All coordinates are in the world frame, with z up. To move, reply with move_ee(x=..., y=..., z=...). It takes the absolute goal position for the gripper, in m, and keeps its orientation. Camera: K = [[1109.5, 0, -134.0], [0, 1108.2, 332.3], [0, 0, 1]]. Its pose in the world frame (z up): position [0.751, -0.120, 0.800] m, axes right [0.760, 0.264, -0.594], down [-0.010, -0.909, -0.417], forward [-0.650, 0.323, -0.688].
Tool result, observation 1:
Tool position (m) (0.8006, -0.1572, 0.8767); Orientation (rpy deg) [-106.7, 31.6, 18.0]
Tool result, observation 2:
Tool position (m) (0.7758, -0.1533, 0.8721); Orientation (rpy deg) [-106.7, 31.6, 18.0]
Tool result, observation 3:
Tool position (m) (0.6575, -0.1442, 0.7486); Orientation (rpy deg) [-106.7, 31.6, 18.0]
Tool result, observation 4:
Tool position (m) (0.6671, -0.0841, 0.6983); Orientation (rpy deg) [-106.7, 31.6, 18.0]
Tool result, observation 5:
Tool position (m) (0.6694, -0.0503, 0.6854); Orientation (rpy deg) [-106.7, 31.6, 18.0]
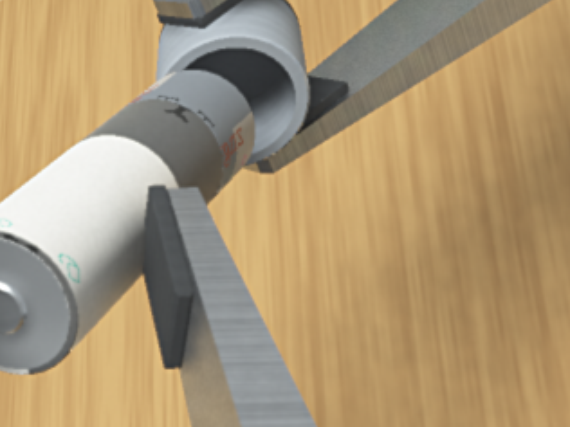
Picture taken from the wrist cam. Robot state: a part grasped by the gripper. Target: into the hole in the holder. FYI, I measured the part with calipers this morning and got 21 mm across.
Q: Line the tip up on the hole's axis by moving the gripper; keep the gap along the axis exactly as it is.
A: move_ee(x=0.6750, y=-0.0491, z=0.6837)
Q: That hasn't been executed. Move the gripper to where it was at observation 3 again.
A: move_ee(x=0.6575, y=-0.1442, z=0.7486)
